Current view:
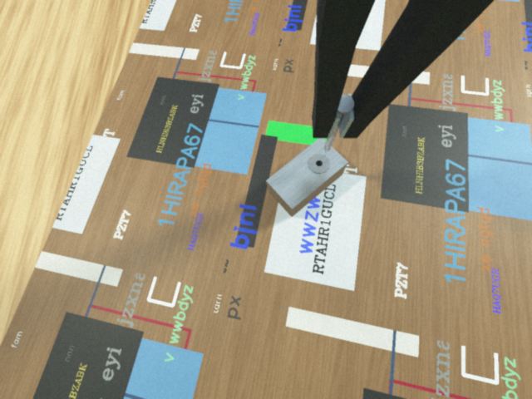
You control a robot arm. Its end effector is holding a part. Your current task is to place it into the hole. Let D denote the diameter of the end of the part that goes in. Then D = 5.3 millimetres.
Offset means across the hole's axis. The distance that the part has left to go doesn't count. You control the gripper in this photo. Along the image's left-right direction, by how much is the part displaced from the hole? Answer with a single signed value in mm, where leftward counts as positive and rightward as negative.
-3 mm
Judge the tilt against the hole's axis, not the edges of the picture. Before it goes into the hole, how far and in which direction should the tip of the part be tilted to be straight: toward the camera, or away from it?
1.7° toward the camera
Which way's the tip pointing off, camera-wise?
Away from the camera.
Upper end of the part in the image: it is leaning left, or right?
right
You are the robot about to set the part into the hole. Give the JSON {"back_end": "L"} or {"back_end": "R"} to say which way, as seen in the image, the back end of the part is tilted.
{"back_end": "R"}
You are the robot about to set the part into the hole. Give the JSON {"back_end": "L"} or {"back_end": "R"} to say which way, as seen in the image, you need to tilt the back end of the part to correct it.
{"back_end": "L"}
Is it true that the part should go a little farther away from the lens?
No
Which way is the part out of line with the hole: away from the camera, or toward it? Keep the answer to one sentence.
It is out of line away from the camera.
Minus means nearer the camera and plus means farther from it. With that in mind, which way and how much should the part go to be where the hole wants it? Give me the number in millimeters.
-2 mm
